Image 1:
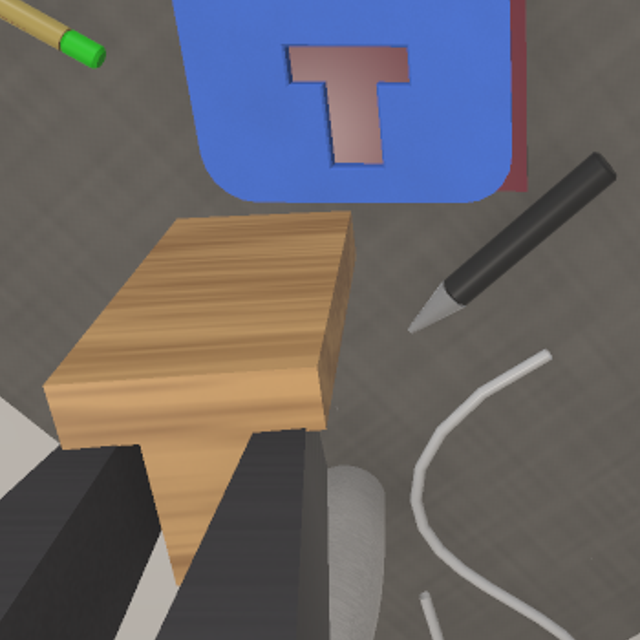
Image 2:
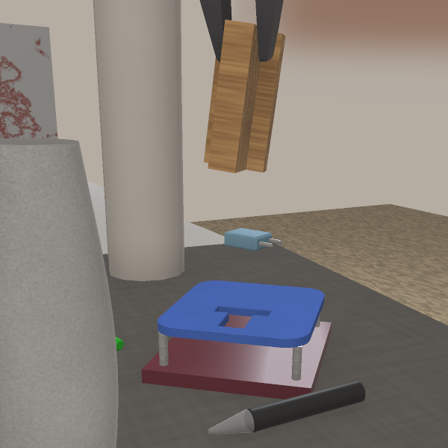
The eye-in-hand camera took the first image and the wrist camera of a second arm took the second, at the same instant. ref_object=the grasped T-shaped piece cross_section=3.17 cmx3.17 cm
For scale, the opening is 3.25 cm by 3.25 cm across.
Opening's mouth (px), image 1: (351, 109)
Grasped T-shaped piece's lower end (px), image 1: (277, 292)
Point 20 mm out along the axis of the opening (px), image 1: (337, 126)
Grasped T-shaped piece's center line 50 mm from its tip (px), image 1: (231, 419)
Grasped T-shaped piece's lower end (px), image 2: (229, 168)
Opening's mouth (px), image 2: (238, 317)
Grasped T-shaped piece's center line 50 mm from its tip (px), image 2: (242, 64)
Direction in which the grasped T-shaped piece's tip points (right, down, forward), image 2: [-0.15, 0.95, 0.29]
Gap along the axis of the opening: 86.1 mm
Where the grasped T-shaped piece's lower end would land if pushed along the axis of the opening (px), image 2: (229, 327)
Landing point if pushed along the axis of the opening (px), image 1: (355, 171)

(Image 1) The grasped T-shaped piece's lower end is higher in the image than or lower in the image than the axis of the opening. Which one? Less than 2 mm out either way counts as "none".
Lower

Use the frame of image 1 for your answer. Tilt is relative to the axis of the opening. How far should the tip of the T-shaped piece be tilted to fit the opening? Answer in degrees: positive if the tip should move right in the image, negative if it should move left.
+7°

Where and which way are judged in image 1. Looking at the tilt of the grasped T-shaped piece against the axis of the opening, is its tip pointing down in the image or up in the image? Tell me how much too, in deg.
Down, 1°

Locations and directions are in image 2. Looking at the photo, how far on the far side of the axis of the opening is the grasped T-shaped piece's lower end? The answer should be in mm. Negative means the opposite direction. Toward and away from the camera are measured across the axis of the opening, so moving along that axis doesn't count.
-16.6
